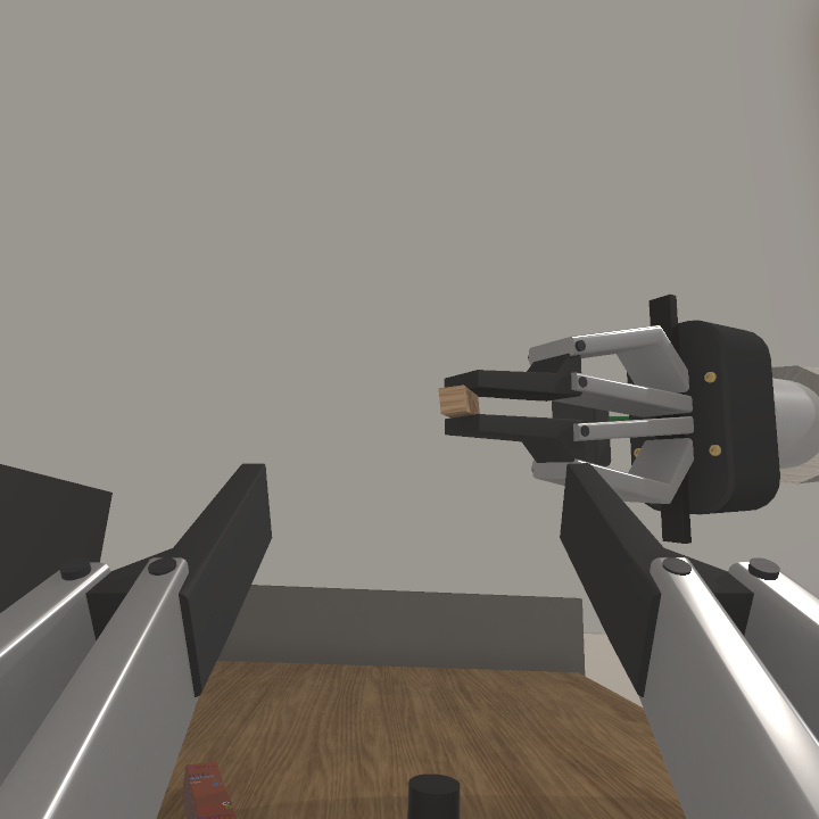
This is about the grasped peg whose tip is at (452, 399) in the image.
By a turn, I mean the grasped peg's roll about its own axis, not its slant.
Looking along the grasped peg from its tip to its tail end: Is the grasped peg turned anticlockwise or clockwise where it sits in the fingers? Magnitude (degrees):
4° anticlockwise
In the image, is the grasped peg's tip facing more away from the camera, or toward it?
toward
